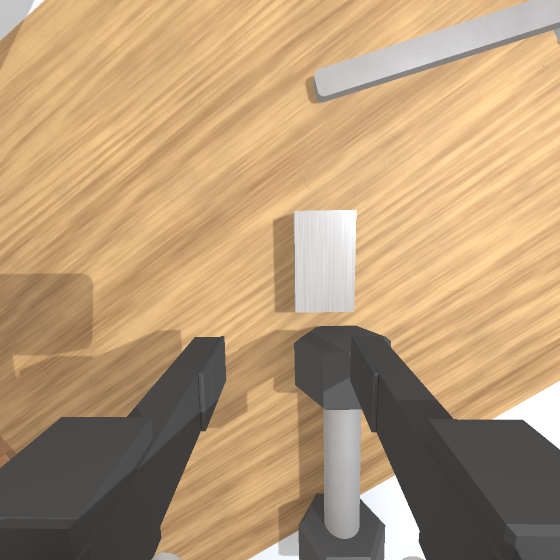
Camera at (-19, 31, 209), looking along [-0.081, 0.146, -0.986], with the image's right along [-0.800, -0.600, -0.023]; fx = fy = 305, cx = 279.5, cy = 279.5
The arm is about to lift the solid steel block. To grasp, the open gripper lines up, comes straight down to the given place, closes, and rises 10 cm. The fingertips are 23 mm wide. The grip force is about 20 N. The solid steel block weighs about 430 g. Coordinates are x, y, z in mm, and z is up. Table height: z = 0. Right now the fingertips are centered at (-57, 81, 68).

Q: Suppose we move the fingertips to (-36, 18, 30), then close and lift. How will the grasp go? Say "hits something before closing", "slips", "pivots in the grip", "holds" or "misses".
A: misses
